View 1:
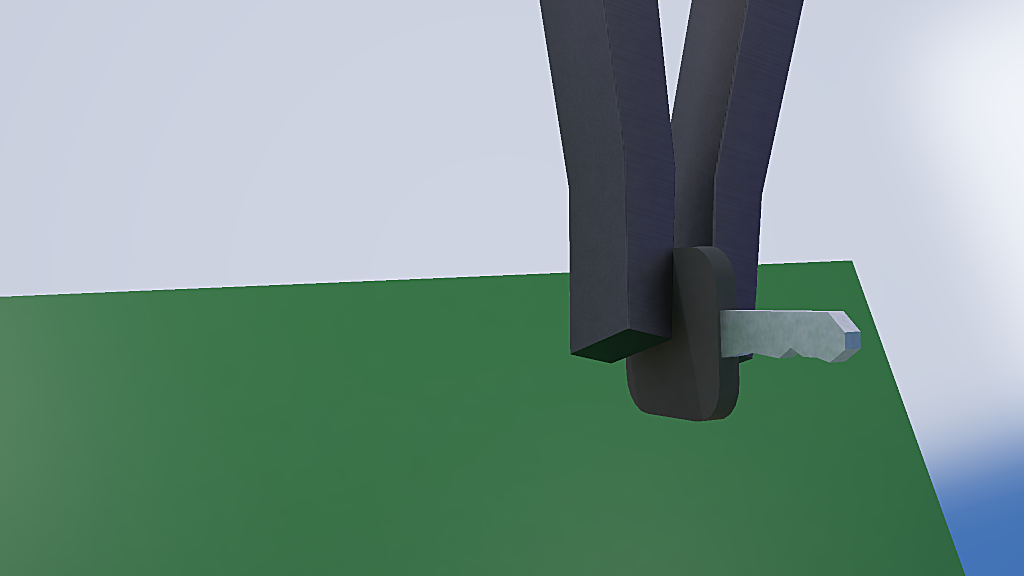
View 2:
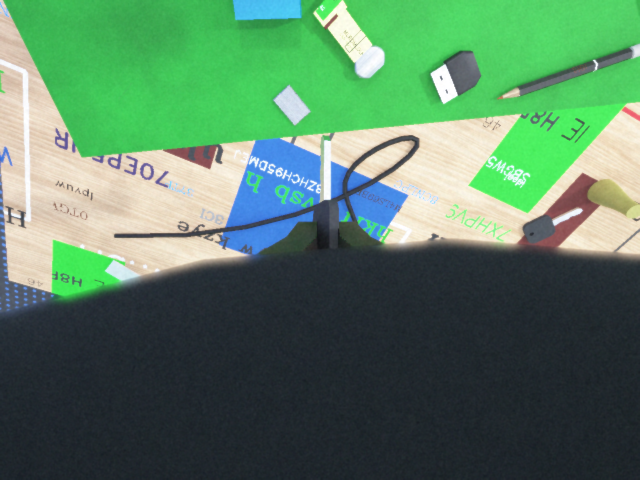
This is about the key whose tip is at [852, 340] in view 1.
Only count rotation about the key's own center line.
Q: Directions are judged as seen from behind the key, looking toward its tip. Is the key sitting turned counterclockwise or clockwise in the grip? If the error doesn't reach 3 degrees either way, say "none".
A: clockwise
